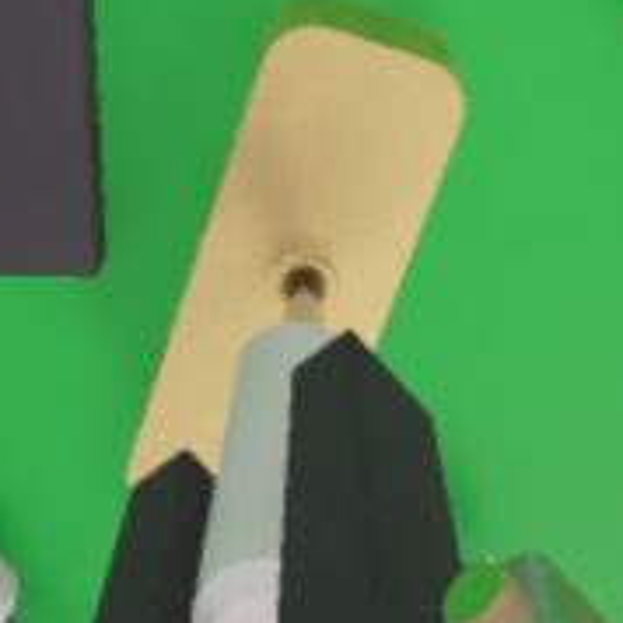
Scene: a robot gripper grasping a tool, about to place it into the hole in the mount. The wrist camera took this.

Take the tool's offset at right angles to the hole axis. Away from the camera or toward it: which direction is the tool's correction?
Away from the camera.
